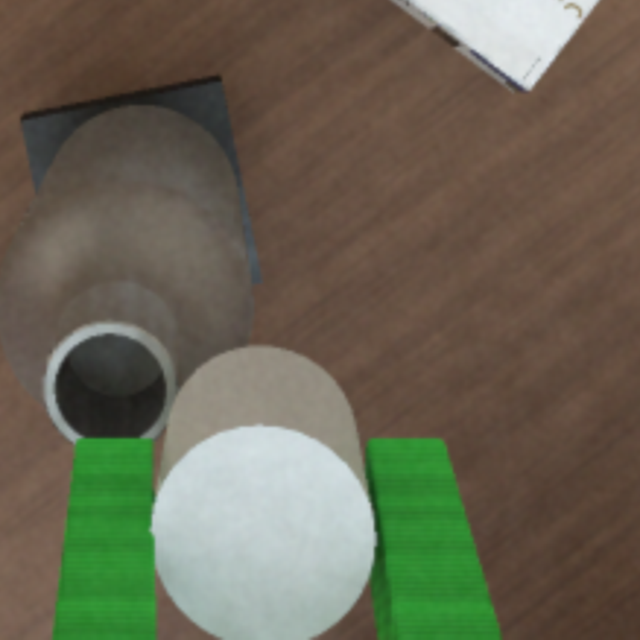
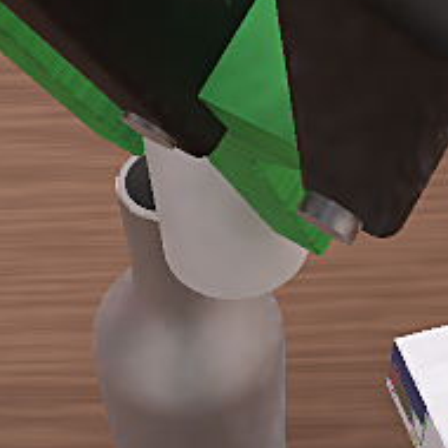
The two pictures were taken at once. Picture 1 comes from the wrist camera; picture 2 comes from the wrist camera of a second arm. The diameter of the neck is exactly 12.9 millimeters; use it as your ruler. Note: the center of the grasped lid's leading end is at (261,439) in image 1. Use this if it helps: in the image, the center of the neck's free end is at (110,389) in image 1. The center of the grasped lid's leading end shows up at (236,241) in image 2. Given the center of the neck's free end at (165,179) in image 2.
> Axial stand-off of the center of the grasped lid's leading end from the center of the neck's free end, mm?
1.7 mm

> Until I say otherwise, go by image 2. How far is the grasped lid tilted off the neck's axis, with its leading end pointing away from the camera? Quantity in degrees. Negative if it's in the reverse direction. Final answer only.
-1

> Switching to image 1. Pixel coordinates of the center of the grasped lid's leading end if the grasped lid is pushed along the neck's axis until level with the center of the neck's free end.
(260,434)

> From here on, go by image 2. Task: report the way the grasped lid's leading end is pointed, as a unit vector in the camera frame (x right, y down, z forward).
[0.17, 0.66, 0.73]

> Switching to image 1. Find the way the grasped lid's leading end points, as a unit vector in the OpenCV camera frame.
[0.09, -0.02, 1.00]

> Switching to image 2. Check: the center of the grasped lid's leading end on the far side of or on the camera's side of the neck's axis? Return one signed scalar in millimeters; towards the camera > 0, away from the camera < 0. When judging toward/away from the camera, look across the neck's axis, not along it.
12.4

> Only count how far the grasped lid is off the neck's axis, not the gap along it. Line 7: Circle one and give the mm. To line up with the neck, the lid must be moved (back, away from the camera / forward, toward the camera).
Back, away from the camera, 12.4 mm

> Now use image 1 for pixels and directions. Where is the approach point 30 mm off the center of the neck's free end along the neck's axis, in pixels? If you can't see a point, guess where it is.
(94,487)

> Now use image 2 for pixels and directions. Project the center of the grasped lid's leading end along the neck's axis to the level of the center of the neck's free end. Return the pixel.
(237,249)

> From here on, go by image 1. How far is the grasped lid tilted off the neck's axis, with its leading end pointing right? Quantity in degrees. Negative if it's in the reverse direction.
2

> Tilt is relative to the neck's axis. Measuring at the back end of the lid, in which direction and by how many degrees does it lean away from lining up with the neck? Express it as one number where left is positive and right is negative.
+2°

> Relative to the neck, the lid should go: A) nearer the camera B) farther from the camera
A

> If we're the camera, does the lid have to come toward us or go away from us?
toward us
